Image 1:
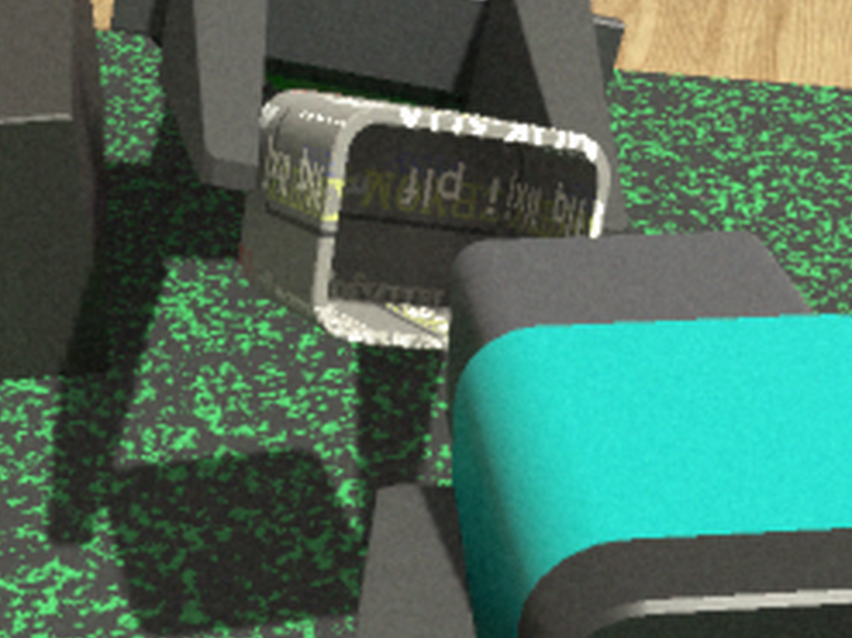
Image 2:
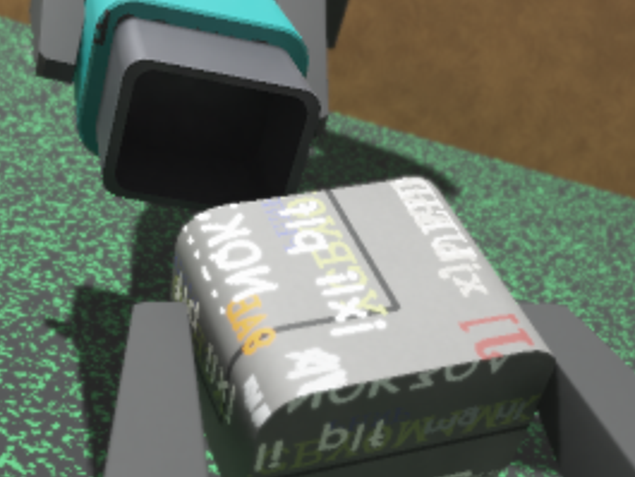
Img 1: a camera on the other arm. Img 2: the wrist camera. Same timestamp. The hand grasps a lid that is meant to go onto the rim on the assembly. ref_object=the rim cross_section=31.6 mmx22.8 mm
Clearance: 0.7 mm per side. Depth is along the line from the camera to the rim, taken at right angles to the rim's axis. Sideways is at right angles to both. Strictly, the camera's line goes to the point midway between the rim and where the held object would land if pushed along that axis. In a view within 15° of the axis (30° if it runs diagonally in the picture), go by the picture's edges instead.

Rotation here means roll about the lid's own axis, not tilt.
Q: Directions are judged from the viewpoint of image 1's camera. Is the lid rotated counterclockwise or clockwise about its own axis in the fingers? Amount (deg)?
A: Counterclockwise, 2 deg
